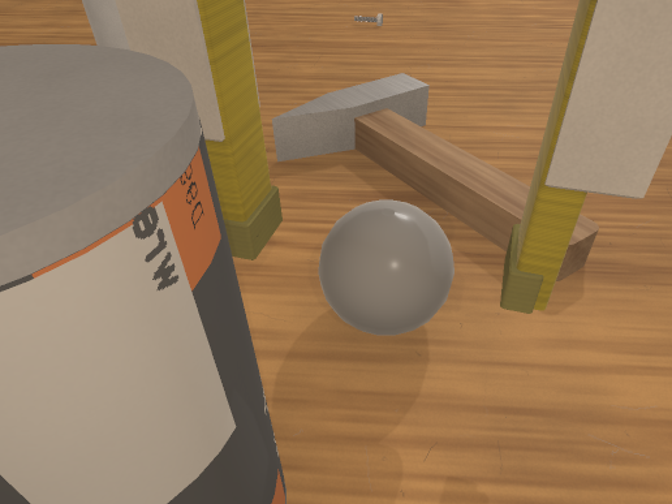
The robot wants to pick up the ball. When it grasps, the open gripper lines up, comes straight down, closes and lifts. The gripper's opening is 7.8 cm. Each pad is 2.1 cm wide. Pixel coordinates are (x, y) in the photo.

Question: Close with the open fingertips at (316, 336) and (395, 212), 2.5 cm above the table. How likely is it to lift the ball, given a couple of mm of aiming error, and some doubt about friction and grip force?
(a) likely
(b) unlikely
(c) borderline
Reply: a
